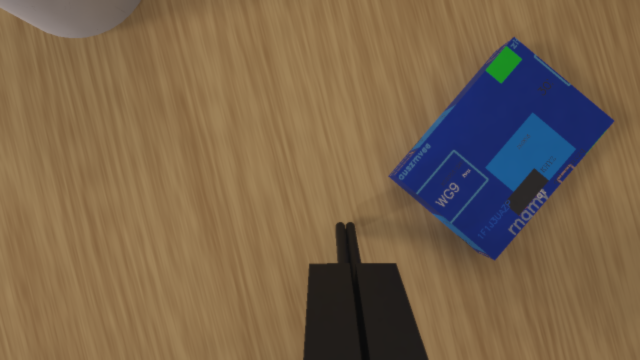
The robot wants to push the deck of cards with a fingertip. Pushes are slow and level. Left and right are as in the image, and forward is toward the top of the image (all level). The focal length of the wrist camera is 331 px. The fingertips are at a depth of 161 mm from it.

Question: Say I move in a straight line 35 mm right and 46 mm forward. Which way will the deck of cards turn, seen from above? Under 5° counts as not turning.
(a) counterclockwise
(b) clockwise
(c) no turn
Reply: b
